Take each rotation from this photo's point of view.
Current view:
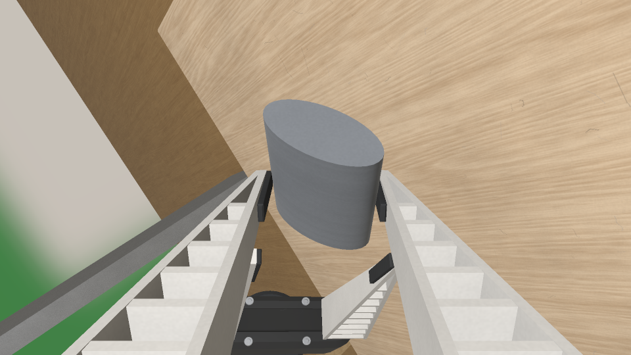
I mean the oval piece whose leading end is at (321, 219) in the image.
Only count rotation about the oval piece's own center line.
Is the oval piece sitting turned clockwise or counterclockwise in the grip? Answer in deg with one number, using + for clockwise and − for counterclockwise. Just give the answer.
30
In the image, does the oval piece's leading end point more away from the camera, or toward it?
away
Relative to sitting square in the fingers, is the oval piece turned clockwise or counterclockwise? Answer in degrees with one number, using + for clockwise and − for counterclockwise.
30
